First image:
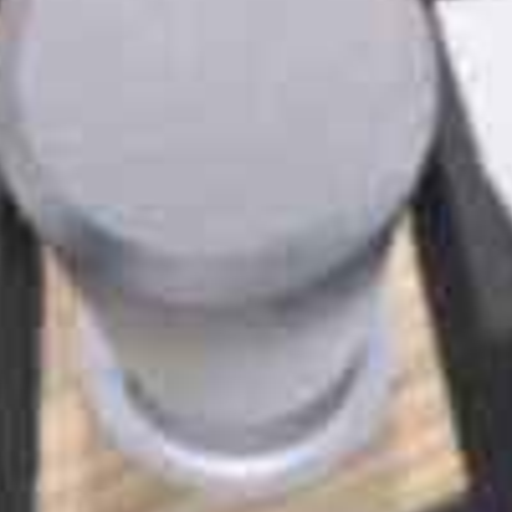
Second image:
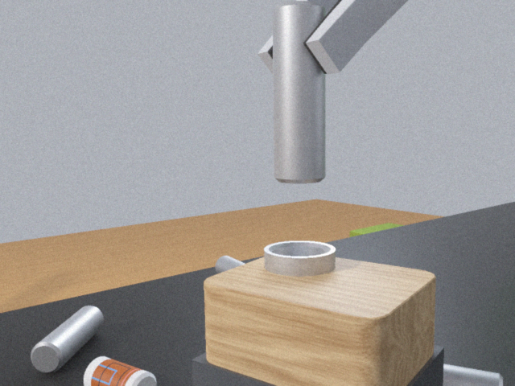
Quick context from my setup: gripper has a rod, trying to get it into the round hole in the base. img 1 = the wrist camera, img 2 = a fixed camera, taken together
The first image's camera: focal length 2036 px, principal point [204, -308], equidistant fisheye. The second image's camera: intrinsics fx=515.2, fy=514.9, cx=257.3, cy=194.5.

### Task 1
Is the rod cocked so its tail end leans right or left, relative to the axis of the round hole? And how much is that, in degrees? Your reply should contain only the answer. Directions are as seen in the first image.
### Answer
0 degrees
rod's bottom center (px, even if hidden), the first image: [235, 293]
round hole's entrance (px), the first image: [238, 334]
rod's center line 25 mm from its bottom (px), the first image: [229, 244]
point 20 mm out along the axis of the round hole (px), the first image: [235, 306]
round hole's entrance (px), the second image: [299, 248]
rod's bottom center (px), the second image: [299, 181]
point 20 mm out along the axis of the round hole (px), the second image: [299, 205]
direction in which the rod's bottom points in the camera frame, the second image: [0.02, 0.99, 0.13]
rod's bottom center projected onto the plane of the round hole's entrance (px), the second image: [300, 248]
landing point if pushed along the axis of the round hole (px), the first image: [240, 339]
